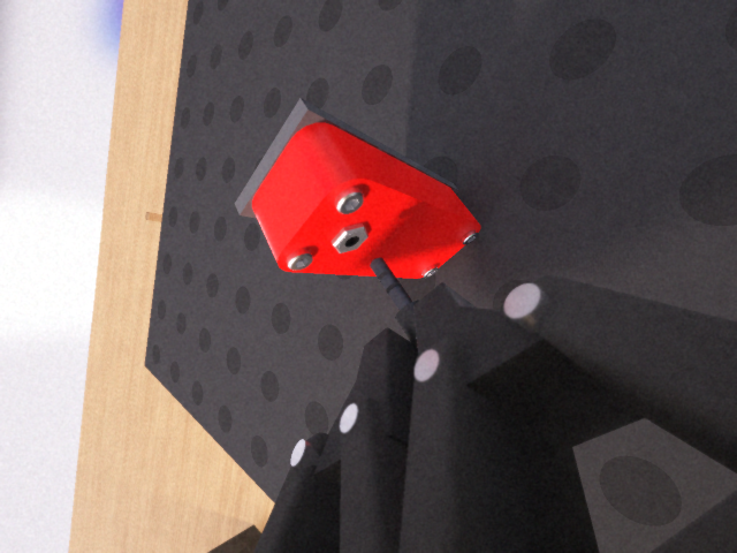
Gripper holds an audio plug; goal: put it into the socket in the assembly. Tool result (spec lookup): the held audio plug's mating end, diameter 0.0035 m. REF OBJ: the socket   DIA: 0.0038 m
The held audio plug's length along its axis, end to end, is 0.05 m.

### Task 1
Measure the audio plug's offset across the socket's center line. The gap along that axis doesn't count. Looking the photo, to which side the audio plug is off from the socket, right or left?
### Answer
Right

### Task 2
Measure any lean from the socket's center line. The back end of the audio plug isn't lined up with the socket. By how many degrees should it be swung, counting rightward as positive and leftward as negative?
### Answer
-3°
